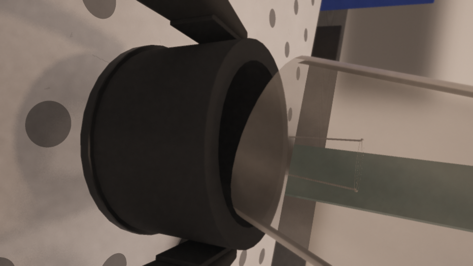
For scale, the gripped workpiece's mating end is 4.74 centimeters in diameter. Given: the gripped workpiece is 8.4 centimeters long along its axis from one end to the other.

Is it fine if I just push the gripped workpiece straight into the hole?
No. Swing the gripped workpiece's tail end 19° up in the image and 4° away from the camera, pivoting on its tip. Shift the gripped workpiece 1.1 mm down in the image and 5.4 mm away from the camera. Then slide it straight in.
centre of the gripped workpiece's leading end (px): (282, 140)
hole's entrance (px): (258, 143)
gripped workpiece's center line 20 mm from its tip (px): (352, 169)
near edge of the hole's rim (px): (218, 142)
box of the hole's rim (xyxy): [218, 60, 283, 227]
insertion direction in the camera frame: [-0.90, -0.02, 0.44]
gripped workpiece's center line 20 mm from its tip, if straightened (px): (358, 143)
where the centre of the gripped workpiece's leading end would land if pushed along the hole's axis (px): (251, 139)
